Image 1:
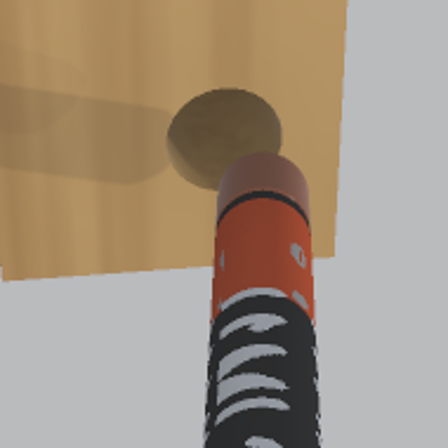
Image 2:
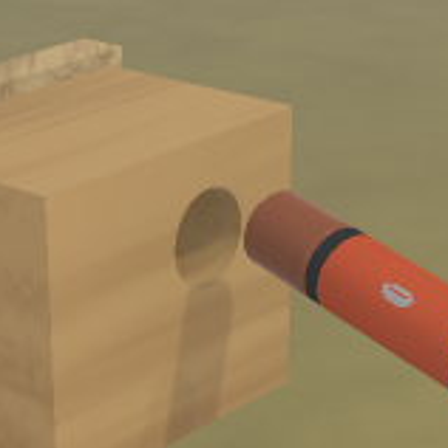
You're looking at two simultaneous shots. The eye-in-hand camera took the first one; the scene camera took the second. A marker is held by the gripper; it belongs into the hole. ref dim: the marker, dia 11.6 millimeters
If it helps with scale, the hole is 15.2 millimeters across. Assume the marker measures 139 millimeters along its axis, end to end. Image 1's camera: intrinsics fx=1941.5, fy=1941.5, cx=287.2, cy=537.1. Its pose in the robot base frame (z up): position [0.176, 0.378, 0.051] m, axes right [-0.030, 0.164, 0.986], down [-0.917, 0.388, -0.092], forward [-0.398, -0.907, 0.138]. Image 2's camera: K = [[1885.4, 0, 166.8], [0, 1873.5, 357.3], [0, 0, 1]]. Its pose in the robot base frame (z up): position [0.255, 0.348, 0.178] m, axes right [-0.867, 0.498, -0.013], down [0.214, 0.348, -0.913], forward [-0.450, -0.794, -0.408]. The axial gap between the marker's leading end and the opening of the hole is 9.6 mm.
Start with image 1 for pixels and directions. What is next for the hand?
Swing the marker's rear end 6° right and 13° away from the camera, pivoting on its leading end. Move the marker 3 mm left and 3 mm toward the camera. Then push it straight in.
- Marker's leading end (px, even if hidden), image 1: (263, 192)
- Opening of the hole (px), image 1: (224, 140)
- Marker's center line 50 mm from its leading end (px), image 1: (262, 369)
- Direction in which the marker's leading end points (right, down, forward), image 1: [-0.01, -0.52, 0.85]
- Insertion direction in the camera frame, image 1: [-0.16, -0.67, 0.72]
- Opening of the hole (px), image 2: (208, 237)
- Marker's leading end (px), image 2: (270, 224)
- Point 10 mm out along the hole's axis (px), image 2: (263, 253)
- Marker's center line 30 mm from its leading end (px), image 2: (418, 317)
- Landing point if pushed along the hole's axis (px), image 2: (217, 210)
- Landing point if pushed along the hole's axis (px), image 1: (251, 152)
